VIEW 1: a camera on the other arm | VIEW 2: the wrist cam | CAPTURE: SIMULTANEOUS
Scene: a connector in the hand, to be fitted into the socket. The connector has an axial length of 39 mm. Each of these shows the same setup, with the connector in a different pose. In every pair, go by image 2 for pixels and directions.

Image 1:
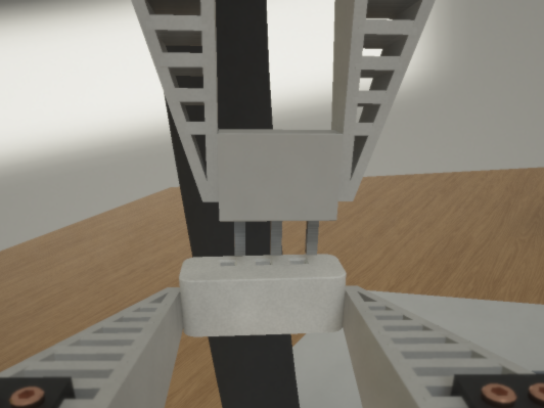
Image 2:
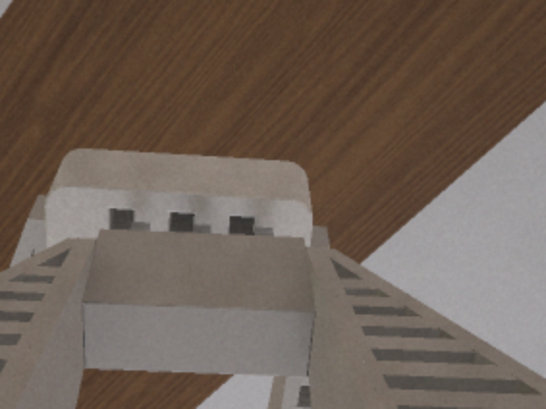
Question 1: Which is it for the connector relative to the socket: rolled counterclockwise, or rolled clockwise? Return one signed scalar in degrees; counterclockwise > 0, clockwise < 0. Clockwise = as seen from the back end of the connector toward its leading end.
1

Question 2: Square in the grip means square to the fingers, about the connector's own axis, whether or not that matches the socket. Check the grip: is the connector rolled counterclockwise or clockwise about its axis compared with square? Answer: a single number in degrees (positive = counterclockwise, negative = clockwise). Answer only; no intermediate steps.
0

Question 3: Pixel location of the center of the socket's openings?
[181, 225]

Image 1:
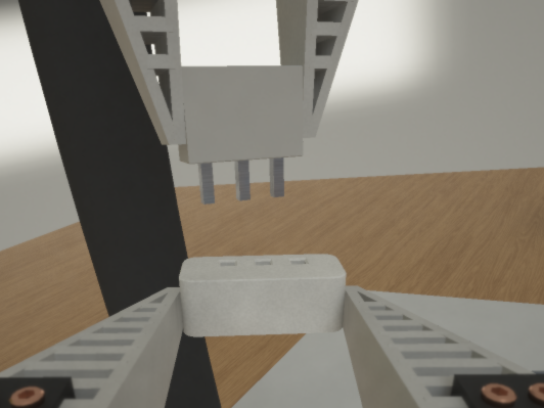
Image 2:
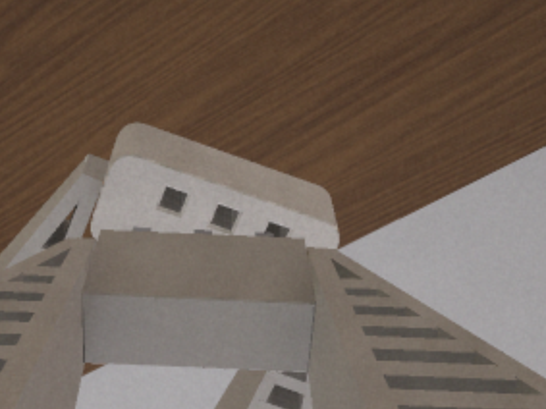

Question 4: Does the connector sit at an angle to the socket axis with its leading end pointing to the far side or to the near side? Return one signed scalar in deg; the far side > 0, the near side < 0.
4

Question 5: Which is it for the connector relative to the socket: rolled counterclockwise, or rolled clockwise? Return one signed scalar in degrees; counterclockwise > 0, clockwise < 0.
18

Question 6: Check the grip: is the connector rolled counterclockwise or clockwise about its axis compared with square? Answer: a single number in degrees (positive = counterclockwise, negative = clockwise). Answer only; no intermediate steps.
0

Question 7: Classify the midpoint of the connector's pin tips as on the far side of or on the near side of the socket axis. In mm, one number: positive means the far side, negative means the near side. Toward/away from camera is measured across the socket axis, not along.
-5

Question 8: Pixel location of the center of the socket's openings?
[224, 218]

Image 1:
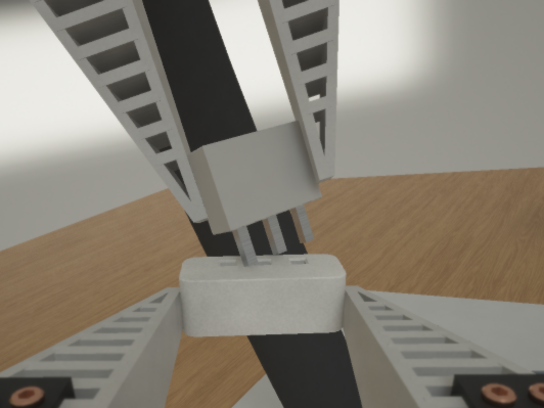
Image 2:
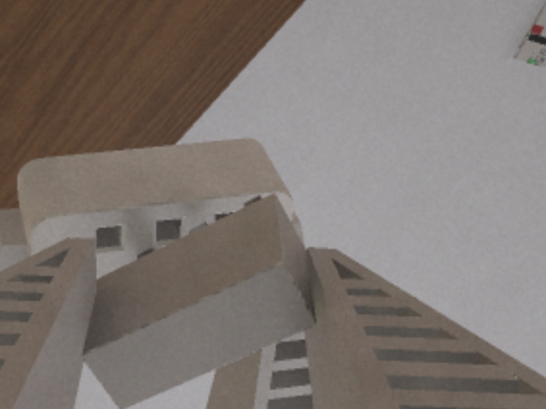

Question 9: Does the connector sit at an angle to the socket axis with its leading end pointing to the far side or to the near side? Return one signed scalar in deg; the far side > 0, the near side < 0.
17

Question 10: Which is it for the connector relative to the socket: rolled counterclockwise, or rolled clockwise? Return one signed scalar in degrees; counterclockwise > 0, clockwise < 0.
31

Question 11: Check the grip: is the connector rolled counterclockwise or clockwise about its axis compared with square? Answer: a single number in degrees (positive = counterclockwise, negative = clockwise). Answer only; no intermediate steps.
31

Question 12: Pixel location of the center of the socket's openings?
[169, 232]
